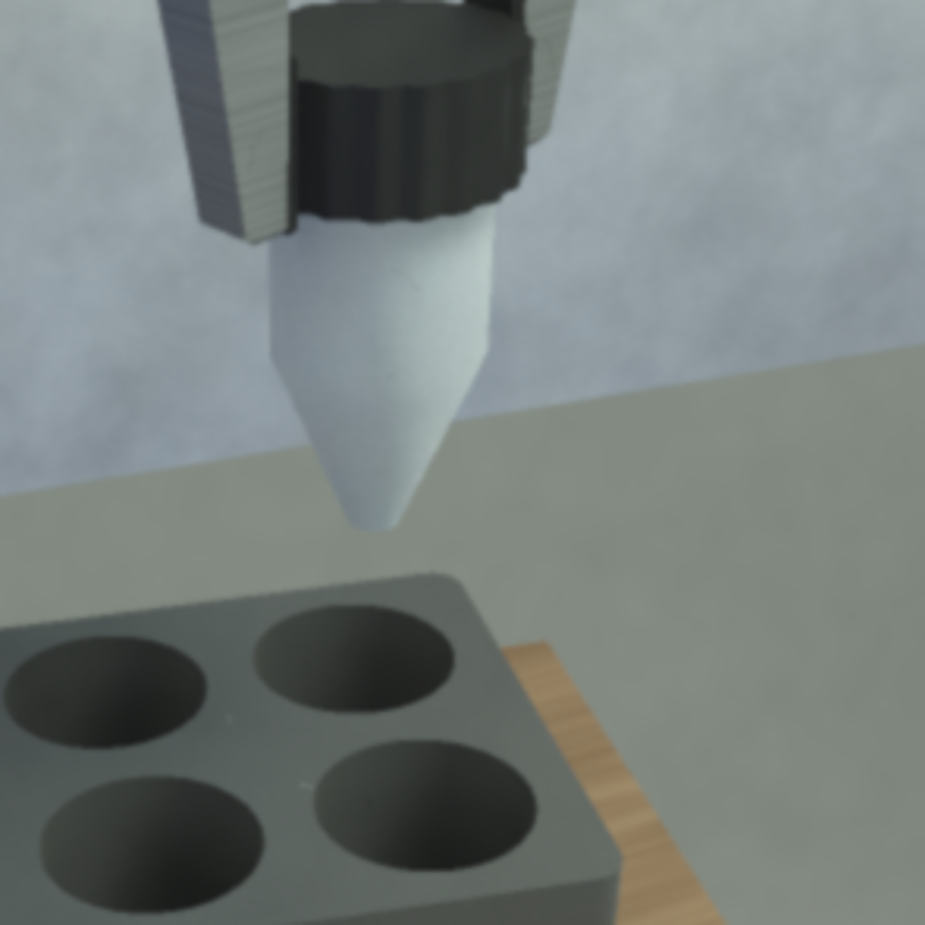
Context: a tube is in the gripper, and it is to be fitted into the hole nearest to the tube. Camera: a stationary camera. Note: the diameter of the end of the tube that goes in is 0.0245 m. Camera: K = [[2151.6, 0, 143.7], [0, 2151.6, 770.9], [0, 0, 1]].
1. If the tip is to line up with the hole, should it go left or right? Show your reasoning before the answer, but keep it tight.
Tip at [373, 518], hole at [424, 803]
Gap along the axis ≈ 36.6 mm
Pushed straight in, it lands at [367, 768]
Its miss has a component of 58.3 px left
Scale that way ≈ 7.92 px/mm
Offset = 58.3 / 7.92 = 7.4 mm
=> Right
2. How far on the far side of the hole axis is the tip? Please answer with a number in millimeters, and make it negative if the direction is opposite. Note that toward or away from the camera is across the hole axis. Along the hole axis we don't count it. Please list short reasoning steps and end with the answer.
Tip at [373, 518], hole at [424, 803]
Gap along the axis ≈ 36.6 mm
Pushed straight in, it lands at [367, 768]
Its miss has a component of 32.2 px farther from the camera
Scale that way ≈ 4.63 px/mm
Offset = 32.2 / 4.63 = 7.0 mm
=> 7.0
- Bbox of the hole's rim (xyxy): [313, 739, 537, 871]
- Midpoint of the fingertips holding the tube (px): [380, 186]
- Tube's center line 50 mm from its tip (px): [383, 100]
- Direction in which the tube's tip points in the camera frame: [0.04, 0.81, 0.58]
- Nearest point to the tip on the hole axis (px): [435, 549]
